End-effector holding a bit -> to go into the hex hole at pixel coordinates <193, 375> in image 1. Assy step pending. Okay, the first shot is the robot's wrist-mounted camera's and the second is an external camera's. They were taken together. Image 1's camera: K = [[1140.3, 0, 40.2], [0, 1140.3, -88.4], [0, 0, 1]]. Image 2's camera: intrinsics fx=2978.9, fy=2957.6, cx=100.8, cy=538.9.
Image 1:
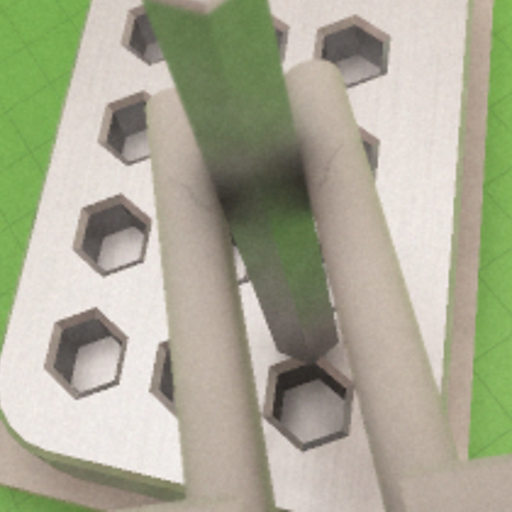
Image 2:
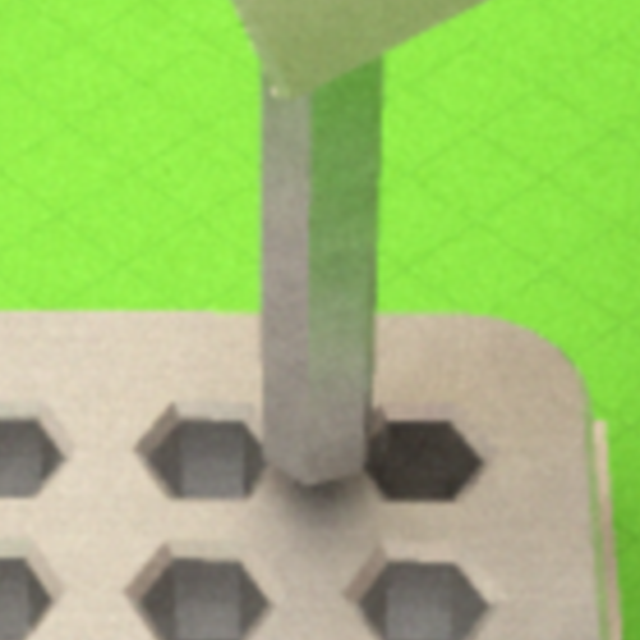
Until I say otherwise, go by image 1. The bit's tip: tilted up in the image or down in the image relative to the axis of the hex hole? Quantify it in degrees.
0°
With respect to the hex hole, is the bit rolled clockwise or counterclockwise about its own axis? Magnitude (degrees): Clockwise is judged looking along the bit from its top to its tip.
20° counterclockwise
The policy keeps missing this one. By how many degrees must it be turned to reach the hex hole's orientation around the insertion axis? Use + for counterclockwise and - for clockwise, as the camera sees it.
-20°
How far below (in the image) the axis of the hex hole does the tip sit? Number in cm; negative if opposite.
-0.39
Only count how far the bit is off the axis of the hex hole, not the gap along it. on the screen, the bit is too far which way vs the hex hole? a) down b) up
b
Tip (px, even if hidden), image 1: [304, 329]
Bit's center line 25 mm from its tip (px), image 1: [285, 263]
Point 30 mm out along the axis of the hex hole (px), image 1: [145, 304]
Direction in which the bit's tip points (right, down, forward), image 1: [0.26, 0.55, 0.79]
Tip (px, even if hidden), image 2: [317, 448]
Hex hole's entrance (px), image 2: [423, 595]
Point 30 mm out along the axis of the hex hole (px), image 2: [441, 276]
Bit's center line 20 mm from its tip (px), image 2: [320, 240]
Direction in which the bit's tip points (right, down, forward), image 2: [0.04, 0.66, 0.75]
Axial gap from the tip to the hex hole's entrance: 0.15 cm
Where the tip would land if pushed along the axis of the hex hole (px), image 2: [316, 463]
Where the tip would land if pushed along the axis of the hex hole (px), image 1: [305, 333]
